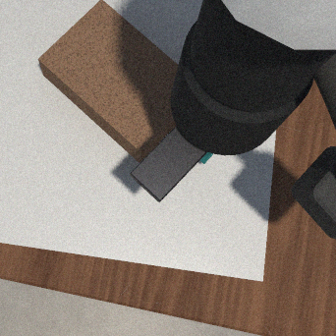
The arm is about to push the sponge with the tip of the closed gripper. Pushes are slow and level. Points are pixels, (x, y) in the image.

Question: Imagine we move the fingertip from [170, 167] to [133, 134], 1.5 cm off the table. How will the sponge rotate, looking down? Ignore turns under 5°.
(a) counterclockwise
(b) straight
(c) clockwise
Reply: c
